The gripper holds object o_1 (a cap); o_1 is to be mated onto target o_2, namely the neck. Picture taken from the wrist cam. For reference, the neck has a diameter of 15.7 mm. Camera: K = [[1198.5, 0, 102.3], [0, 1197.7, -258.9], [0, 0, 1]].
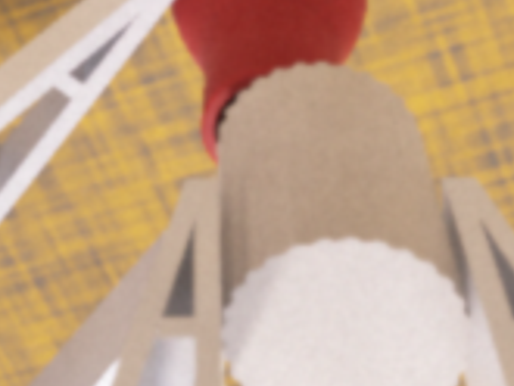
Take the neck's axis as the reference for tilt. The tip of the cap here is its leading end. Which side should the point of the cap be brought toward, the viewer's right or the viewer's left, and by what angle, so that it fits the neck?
The viewer's right, 2°
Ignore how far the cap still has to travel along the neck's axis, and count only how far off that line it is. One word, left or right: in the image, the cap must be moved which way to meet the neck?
left
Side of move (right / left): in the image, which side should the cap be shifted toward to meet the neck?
Left
